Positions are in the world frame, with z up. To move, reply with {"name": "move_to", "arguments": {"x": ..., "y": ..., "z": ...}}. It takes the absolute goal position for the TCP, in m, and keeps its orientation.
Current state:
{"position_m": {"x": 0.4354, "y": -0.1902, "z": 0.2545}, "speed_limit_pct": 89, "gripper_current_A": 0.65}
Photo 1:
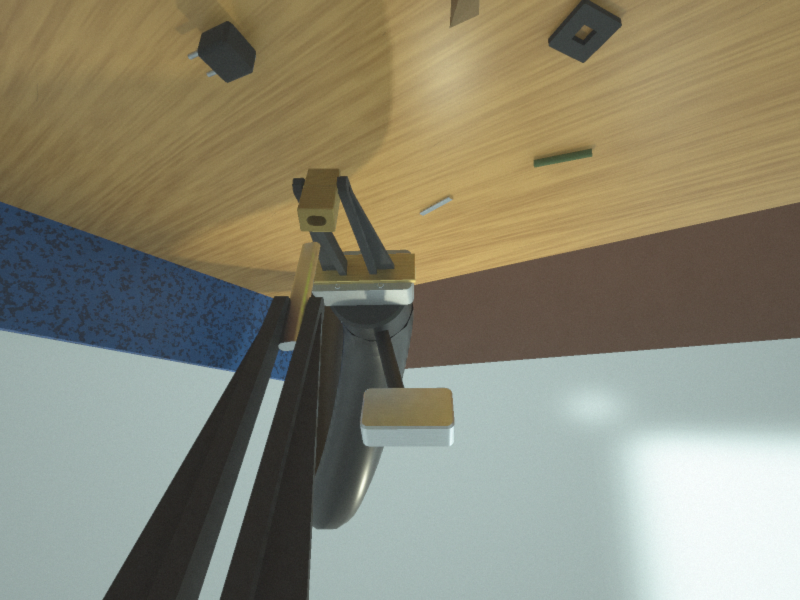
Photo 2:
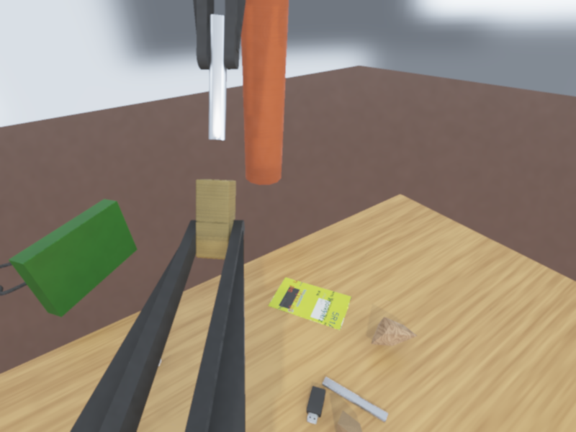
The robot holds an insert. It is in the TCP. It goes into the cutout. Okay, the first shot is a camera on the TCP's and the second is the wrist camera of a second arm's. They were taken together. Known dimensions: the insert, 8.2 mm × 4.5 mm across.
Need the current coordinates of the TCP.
{"x": 0.4354, "y": -0.1902, "z": 0.2545}
